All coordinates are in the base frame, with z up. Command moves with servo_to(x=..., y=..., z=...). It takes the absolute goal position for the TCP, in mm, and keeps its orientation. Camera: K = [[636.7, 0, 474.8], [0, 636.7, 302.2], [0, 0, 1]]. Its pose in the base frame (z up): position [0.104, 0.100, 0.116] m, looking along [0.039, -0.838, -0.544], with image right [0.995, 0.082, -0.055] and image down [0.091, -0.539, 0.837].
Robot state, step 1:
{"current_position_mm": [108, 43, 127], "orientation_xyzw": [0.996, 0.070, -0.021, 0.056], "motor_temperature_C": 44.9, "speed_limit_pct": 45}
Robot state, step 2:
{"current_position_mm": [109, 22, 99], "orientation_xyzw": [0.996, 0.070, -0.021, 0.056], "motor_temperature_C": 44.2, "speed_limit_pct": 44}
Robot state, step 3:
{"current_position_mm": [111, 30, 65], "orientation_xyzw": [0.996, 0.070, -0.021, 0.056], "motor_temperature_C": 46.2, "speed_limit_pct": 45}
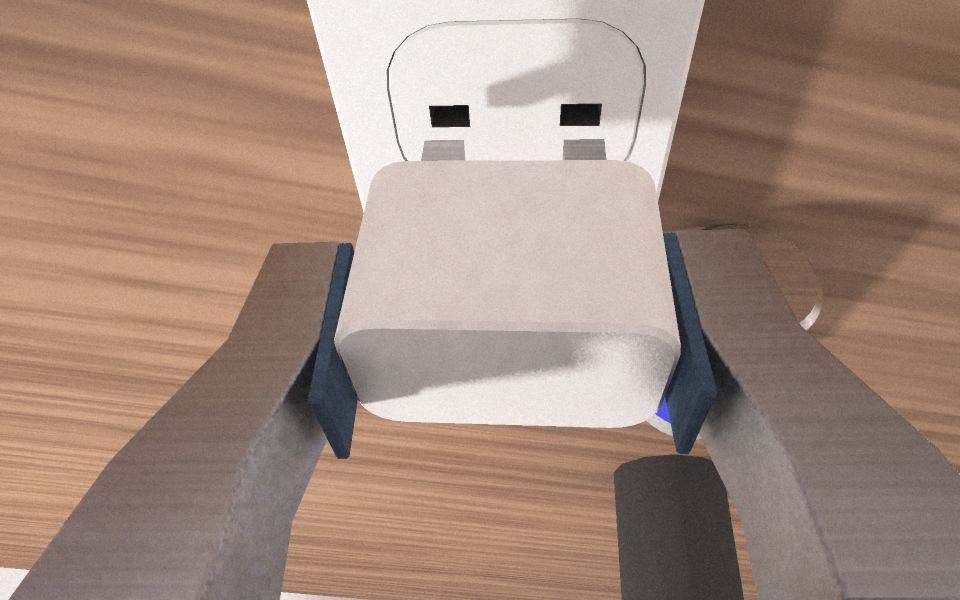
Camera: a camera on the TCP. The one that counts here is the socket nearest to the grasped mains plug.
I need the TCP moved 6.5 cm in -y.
servo_to(x=111, y=-35, z=65)
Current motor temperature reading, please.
46.2 C
